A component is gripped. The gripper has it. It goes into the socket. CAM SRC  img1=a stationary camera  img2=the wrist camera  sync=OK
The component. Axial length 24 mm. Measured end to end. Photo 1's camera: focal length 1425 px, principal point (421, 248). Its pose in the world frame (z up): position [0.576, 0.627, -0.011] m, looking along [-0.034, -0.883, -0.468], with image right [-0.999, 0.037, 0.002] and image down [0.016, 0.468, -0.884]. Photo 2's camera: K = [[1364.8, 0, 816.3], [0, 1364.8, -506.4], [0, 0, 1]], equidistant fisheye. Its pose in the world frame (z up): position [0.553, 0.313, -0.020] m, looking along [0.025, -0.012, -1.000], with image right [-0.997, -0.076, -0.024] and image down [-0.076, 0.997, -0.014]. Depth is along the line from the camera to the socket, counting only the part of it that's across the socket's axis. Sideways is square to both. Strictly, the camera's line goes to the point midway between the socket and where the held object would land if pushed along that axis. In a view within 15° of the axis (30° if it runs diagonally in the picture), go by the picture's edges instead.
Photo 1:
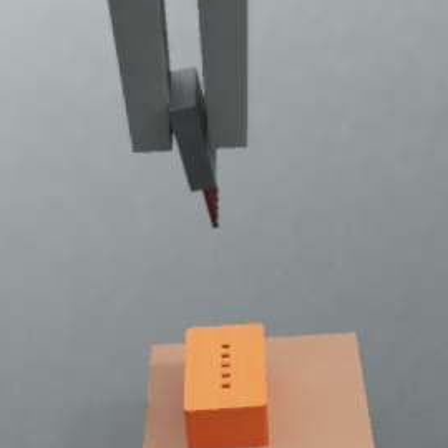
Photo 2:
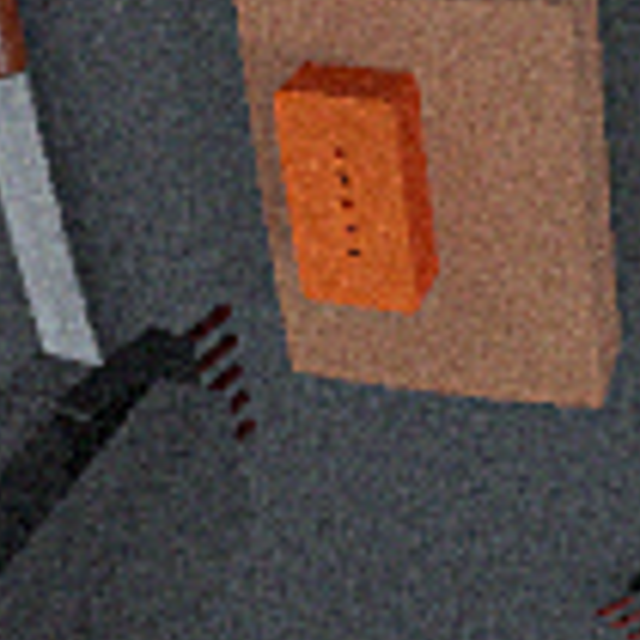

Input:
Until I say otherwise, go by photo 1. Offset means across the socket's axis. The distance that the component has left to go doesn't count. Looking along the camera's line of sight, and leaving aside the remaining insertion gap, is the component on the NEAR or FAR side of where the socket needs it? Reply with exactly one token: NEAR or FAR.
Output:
NEAR
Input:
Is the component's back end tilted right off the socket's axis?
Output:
no
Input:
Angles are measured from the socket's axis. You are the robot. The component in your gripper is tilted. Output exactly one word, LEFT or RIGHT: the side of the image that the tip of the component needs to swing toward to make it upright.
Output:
LEFT
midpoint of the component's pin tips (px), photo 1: (215, 209)
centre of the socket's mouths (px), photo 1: (225, 365)
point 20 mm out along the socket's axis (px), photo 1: (218, 273)
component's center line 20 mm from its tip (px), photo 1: (187, 107)
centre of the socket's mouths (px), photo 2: (345, 206)
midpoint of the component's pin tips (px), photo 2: (238, 367)
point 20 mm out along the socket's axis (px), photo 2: (283, 290)
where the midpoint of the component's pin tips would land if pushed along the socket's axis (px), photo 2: (349, 214)
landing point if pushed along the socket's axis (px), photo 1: (227, 368)
